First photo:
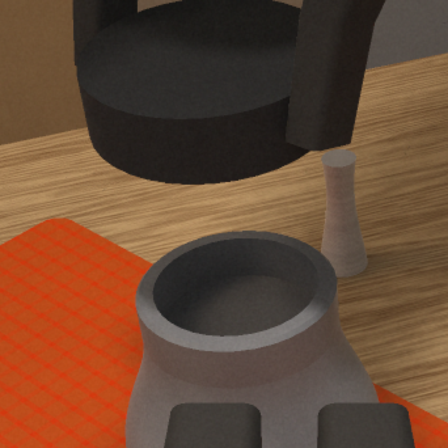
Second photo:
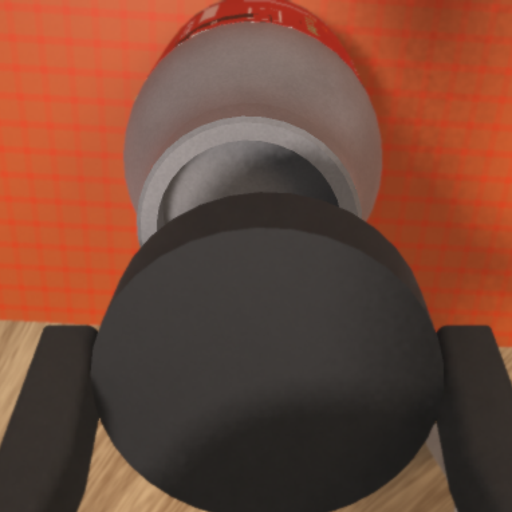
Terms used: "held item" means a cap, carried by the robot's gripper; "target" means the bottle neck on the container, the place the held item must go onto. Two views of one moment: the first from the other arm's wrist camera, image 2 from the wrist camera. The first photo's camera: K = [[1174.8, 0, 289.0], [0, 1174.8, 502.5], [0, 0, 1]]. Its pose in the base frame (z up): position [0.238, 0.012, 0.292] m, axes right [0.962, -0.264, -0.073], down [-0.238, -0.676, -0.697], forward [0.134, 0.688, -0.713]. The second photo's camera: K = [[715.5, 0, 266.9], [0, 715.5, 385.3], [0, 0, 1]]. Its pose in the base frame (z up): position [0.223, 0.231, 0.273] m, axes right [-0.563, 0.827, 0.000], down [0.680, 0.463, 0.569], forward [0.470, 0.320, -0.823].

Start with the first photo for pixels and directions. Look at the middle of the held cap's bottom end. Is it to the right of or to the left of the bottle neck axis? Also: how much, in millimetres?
0 mm
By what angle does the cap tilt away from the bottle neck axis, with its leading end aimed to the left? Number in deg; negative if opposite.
0
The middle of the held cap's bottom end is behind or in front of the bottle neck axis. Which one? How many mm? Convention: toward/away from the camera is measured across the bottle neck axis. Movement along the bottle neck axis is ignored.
behind, 6 mm
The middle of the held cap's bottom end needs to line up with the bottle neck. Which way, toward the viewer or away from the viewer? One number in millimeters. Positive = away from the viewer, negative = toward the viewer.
-6
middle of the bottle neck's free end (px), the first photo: (235, 284)
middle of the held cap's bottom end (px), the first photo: (212, 117)
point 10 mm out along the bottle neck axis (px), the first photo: (231, 252)
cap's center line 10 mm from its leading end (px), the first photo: (207, 77)
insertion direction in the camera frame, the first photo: [0.07, 0.70, 0.71]
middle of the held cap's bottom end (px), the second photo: (268, 346)
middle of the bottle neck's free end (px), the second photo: (249, 234)
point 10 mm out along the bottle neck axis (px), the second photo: (248, 252)
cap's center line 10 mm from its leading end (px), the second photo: (267, 375)
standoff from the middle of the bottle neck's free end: 44 mm
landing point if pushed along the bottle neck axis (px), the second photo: (268, 249)
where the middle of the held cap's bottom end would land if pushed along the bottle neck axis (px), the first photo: (232, 272)
